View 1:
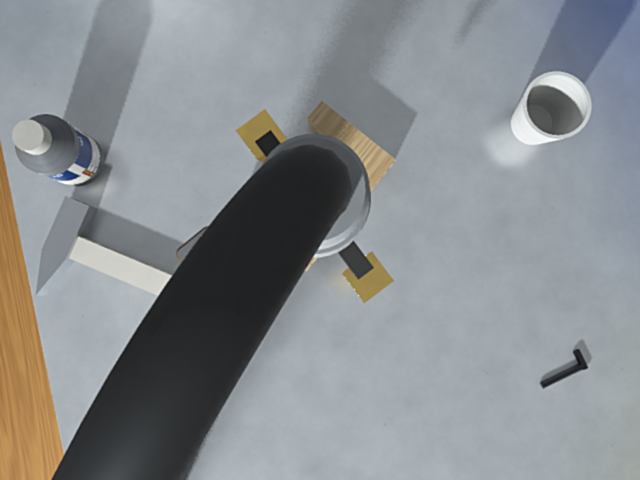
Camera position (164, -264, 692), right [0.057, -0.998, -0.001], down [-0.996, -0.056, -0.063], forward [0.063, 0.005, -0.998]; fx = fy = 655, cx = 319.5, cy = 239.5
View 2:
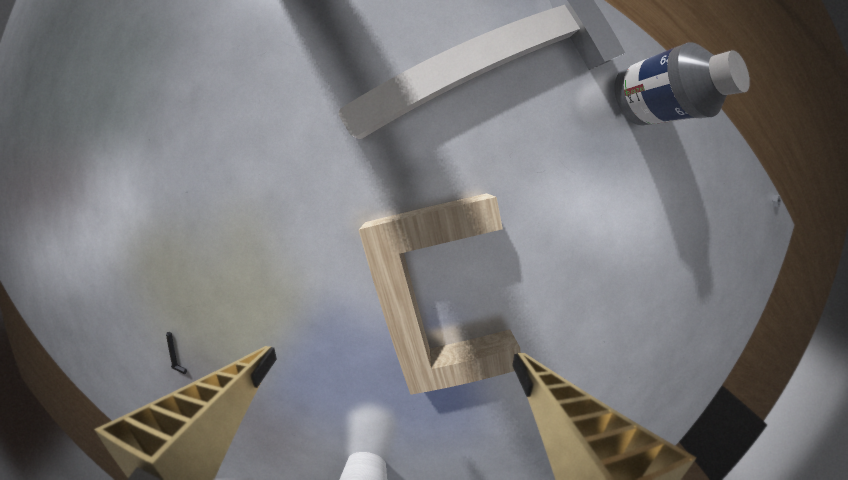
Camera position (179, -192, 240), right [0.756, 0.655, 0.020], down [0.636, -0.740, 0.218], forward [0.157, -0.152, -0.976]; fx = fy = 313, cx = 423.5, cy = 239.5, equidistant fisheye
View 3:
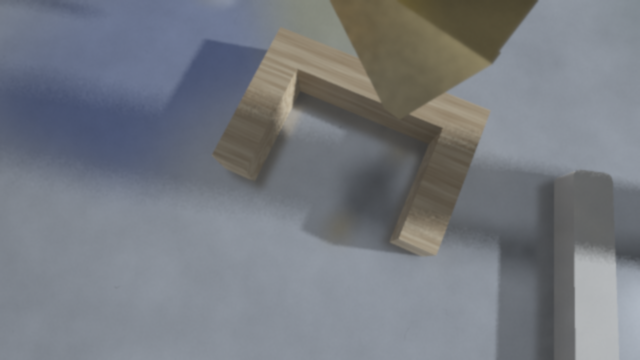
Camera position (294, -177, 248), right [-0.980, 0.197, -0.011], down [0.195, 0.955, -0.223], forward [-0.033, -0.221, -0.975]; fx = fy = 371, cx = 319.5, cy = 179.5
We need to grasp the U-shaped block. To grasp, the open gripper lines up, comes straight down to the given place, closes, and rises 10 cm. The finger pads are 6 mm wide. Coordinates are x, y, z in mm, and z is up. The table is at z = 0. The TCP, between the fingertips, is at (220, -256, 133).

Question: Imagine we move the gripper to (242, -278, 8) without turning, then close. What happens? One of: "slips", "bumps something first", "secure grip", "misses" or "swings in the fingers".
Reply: secure grip

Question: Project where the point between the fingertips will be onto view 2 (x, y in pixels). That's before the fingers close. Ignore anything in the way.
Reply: (408, 305)

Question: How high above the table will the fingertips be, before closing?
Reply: 8 mm

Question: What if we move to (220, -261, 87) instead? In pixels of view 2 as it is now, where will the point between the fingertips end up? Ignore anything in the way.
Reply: (391, 320)

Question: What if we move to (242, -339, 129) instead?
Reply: (333, 461)

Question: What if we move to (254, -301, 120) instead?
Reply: (391, 431)

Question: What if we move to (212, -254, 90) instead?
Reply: (387, 305)
